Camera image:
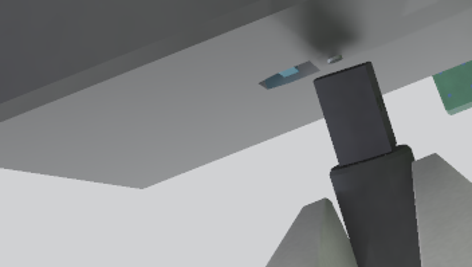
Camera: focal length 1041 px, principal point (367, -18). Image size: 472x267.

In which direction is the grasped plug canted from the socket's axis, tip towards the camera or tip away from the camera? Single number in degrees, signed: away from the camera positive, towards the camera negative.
-13
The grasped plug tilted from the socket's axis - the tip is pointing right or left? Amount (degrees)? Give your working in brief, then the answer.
Tip at (341, 70)
20 mm back along its center line: (387, 215)
If it were straight, that would be at (394, 214)
The difference has a component of 6.5 px left
At about 7.73 px/mm, that's 6.5 / 7.73 = 0.8 mm
Its tail end leans asin(0.8 / 20) = 2° that way, so its tip points right
Answer: 2° right
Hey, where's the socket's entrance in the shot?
(288, 76)
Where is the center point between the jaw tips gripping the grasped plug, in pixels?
(386, 213)
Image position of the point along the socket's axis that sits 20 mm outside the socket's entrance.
(339, 219)
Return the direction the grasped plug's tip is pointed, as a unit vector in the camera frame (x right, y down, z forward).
[-0.30, -0.95, 0.06]
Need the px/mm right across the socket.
7.5
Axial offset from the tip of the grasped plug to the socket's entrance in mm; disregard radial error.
2.0 mm
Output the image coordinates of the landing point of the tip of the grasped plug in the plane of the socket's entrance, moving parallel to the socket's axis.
(336, 55)
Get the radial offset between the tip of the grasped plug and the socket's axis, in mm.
7.1
